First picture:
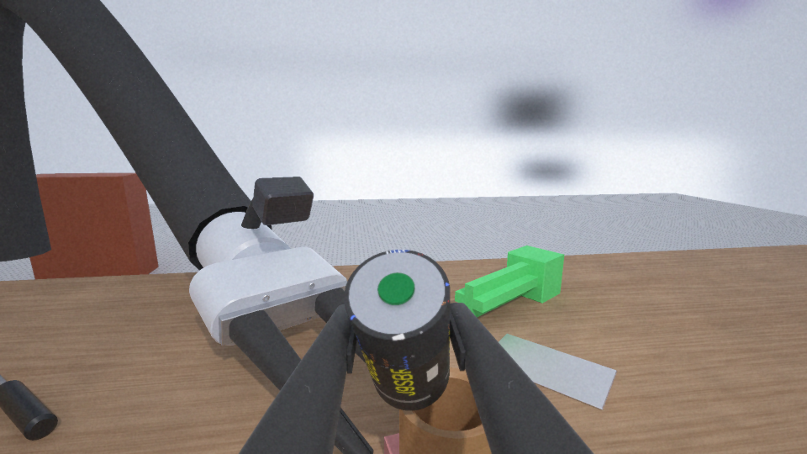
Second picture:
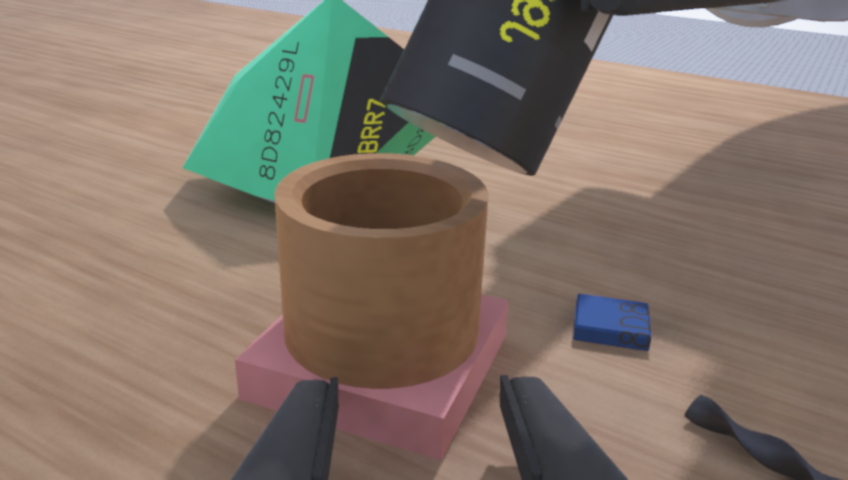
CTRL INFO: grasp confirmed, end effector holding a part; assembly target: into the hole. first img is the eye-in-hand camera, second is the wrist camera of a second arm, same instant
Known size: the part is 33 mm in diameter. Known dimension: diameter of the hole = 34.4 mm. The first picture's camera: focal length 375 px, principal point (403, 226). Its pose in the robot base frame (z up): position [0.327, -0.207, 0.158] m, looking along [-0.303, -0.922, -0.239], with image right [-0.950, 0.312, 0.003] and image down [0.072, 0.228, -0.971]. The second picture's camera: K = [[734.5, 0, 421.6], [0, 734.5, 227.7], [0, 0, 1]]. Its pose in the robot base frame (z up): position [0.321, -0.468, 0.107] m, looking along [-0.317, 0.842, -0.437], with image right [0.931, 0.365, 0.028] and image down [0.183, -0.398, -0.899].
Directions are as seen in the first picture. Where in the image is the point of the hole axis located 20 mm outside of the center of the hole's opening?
(451, 357)
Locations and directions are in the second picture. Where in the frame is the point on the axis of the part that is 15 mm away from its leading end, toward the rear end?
(490, 69)
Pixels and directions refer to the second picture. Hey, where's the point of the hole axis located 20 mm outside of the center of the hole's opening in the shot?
(383, 98)
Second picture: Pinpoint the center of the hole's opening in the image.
(382, 190)
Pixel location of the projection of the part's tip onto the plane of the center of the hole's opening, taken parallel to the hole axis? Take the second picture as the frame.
(452, 211)
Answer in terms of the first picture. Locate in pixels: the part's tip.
(410, 370)
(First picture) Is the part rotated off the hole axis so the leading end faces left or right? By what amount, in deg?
Right, 2°
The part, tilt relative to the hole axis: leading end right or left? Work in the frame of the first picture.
Right
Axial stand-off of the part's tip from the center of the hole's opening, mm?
15 mm
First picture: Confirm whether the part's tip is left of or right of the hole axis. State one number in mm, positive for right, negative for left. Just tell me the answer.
-17
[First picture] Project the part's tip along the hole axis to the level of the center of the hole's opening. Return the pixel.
(410, 400)
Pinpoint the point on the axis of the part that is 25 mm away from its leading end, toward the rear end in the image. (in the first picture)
(406, 343)
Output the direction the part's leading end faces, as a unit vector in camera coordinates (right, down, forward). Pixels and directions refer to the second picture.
[-0.44, 0.90, 0.04]
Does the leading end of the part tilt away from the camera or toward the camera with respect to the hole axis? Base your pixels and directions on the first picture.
Away
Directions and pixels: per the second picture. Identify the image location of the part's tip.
(456, 140)
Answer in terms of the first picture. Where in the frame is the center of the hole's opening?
(450, 398)
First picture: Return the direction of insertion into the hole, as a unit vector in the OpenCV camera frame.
[0.00, 0.97, 0.24]
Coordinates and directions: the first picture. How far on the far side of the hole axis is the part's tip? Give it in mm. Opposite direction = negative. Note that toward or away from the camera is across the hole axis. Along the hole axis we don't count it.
-3
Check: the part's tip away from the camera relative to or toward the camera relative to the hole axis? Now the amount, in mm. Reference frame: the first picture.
Toward, 3 mm
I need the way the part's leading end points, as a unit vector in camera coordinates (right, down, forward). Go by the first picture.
[0.09, 0.68, 0.72]
